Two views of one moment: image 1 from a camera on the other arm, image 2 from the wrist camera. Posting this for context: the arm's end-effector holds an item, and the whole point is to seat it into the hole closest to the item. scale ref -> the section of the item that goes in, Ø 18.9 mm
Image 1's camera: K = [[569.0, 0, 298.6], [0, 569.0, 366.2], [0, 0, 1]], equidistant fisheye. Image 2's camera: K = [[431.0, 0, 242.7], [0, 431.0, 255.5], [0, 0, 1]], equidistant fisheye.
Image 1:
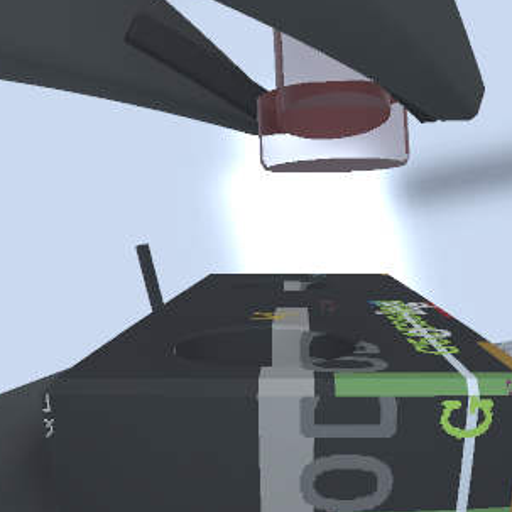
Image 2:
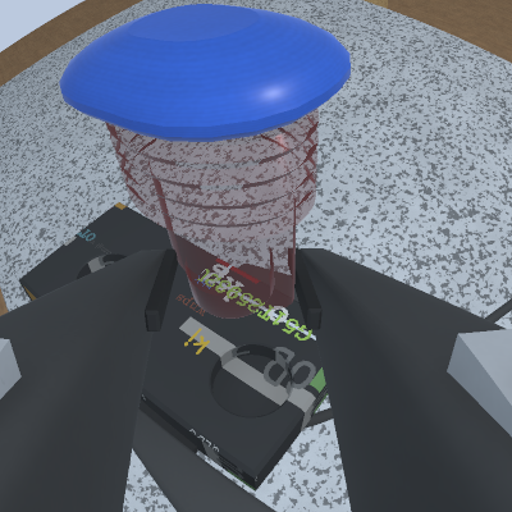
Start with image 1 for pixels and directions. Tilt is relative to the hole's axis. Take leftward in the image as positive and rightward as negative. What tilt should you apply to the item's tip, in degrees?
2.8°
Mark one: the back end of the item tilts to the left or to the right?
left
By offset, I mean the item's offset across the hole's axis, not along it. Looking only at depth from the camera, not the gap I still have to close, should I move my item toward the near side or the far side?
Toward the near side.
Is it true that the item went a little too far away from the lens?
Yes
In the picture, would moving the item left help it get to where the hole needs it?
Yes
